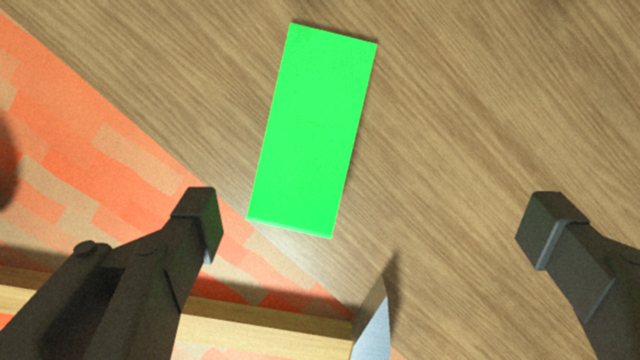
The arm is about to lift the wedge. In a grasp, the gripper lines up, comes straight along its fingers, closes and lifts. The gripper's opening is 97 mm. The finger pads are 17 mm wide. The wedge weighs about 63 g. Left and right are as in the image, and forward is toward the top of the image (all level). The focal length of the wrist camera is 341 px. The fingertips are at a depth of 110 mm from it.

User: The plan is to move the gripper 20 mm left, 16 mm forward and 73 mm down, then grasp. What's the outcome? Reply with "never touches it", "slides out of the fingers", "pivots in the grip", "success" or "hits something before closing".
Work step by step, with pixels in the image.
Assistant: Open fingertips: (222, 128) and (410, 129)
Their height above the table: 12 mm
Way in: clear.
The fingers overlap it by 10 mm from their tips.
Width at the pads: 48 mm
Once gripped, the pads press on it about 20° from head-on.
Weight: about 63 g
Center of mass: (306, 155)
The pads can hold that.
Answer: success
